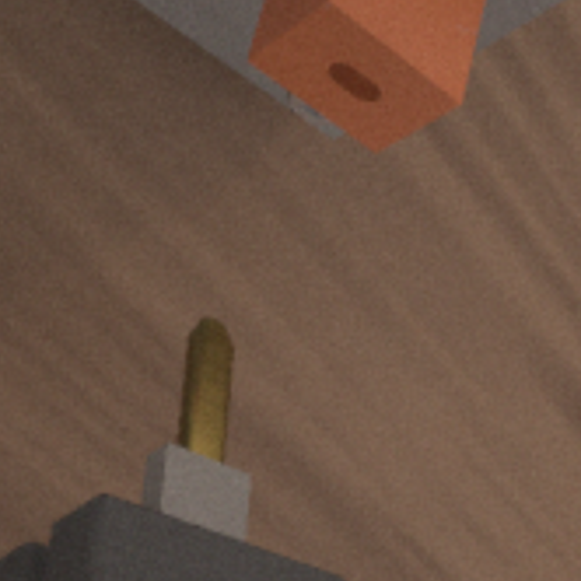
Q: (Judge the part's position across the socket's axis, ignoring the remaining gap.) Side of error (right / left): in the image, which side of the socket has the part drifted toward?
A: Left
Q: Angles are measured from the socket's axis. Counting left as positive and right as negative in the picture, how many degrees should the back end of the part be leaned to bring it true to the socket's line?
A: 8.3°
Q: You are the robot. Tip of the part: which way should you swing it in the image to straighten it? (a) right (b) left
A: a
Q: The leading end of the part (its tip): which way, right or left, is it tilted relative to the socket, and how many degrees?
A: Left, 8.3°
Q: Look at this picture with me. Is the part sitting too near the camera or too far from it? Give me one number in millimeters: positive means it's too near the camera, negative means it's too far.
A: -25.2 mm
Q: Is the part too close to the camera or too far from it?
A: Too far
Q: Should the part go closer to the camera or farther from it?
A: Closer
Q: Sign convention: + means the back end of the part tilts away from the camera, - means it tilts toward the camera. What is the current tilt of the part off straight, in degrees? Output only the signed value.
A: -7.1
